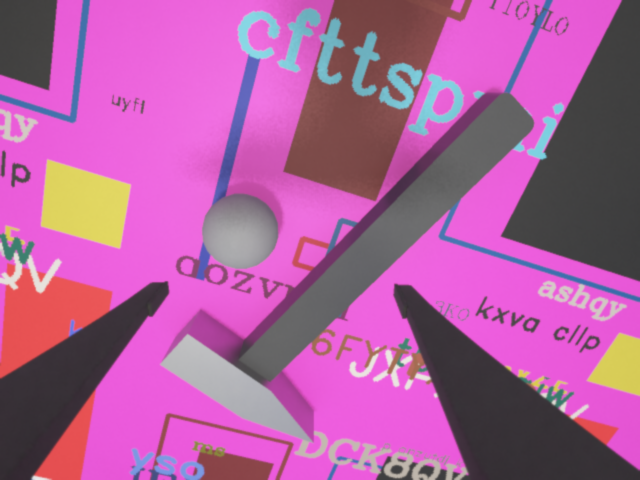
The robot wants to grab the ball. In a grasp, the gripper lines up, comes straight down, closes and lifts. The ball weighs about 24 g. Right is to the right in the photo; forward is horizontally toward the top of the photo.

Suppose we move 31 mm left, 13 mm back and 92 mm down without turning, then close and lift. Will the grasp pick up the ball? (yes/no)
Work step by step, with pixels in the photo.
Open fingertips: (171, 232) and (305, 234)
Their height above the table: 26 mm
Way in: clear.
The fingers overlap it by 17 mm from their tips.
Width at the pads: 40 mm
Once gripped, the pads press on it about 10° from head-on.
Weight: about 24 g
Center of mass: (240, 231), 1 mm horizontally from the middle of where it's gripped
The pads can hold that.
Answer: yes
